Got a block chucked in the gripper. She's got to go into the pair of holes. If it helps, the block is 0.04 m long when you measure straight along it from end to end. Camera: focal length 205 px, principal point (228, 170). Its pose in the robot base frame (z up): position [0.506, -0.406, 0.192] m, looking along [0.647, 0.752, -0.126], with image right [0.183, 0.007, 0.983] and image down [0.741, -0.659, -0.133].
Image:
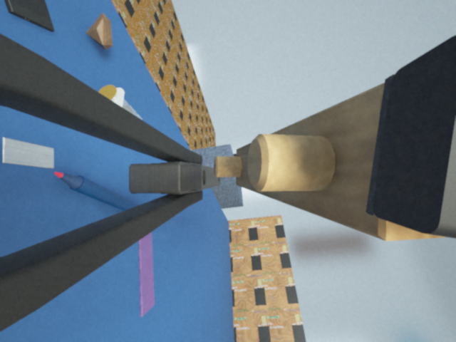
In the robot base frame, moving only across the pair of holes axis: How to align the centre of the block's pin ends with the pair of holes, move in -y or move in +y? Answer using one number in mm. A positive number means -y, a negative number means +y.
-53
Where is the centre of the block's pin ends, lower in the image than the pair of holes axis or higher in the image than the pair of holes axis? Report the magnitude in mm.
higher, 4 mm
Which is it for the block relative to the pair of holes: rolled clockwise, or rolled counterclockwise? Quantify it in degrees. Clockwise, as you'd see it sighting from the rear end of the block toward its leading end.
counterclockwise, 2°
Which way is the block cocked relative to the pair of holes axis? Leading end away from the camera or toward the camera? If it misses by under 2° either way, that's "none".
toward
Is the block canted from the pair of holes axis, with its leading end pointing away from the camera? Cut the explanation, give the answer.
no
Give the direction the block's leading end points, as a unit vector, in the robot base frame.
[-0.30, -0.13, -0.95]
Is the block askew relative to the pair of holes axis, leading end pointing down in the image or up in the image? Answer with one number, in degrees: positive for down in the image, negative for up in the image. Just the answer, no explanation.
-1
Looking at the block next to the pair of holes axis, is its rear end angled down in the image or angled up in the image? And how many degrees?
down, 1°
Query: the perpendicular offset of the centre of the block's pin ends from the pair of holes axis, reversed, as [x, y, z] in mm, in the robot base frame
[53.4, 53.1, -0.9]
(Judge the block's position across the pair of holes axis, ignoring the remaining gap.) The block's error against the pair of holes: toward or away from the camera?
Toward
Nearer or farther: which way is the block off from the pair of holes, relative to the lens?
Nearer
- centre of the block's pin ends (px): (225, 165)
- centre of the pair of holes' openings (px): (213, 177)
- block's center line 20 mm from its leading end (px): (305, 166)
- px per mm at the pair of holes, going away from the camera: 0.3
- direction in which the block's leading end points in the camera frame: [-0.99, -0.01, -0.17]
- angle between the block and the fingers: 14°
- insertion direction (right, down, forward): [-0.99, 0.02, 0.12]
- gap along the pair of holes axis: 18 mm
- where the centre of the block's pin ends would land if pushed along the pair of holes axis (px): (151, 167)
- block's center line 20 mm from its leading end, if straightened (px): (316, 163)
